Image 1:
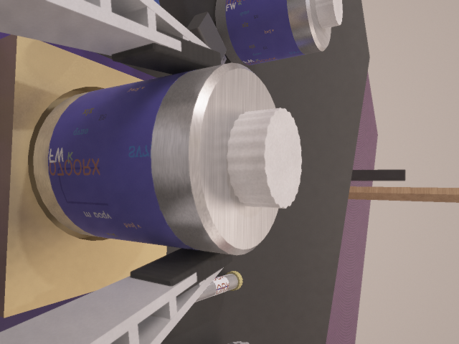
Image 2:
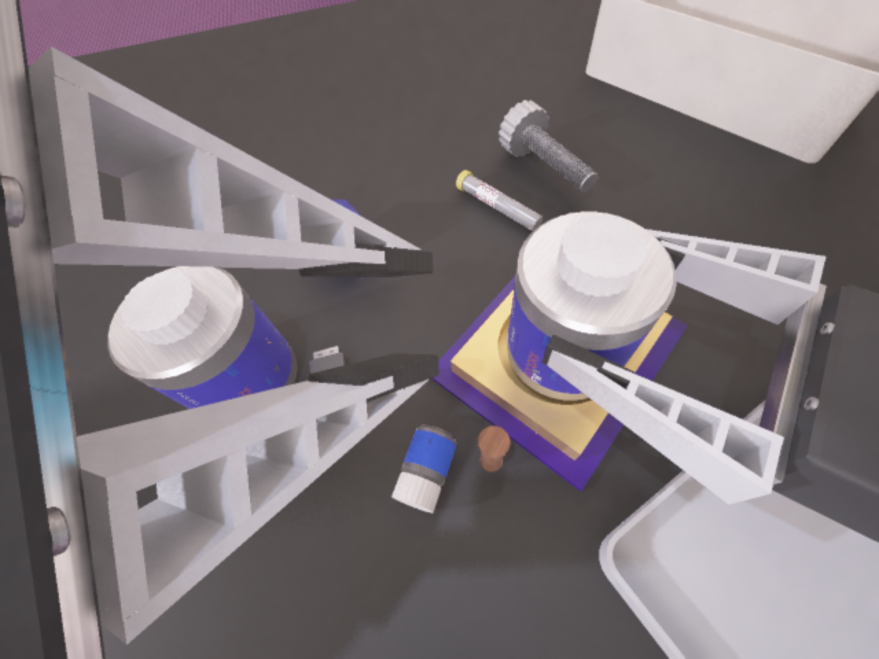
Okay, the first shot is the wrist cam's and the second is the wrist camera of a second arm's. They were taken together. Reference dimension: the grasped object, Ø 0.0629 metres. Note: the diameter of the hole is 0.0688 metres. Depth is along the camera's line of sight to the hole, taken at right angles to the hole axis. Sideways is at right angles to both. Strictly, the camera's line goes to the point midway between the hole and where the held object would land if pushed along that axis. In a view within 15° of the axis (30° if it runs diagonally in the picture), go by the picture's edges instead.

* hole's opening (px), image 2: [559, 346]
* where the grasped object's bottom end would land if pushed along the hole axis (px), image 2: [562, 348]
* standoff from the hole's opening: 0 mm
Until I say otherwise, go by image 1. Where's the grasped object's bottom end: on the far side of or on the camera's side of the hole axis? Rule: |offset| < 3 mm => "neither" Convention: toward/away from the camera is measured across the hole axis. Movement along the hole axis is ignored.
neither
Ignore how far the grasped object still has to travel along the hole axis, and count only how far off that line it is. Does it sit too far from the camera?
No.
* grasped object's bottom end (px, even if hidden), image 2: [563, 348]
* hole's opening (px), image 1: [105, 163]
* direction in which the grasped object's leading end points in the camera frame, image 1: [-0.86, 0.01, 0.51]
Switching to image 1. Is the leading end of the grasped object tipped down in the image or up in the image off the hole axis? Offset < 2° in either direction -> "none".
none
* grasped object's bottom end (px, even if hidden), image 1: [101, 164]
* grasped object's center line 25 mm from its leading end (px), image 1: [142, 163]
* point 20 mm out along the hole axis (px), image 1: [137, 162]
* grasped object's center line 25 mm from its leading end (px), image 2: [571, 326]
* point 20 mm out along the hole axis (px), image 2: [565, 329]
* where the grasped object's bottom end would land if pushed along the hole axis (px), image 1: [101, 164]
